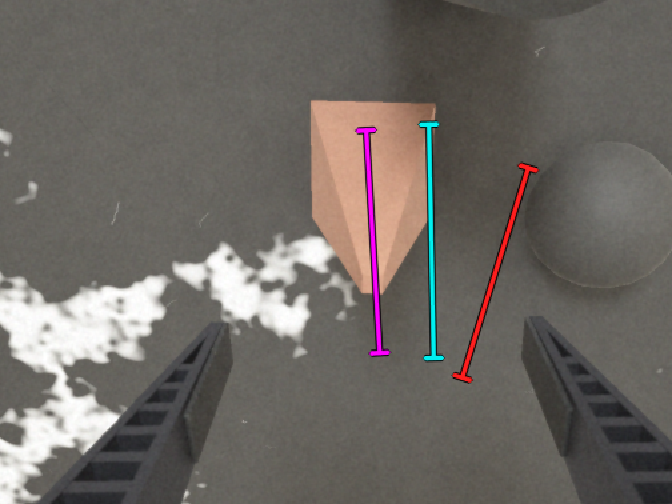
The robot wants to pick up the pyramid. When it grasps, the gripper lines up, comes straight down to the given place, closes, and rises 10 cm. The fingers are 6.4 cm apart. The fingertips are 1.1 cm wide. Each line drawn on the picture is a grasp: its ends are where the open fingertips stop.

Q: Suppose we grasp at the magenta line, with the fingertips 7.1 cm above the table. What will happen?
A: It's held firmly, and lifts cleanly.
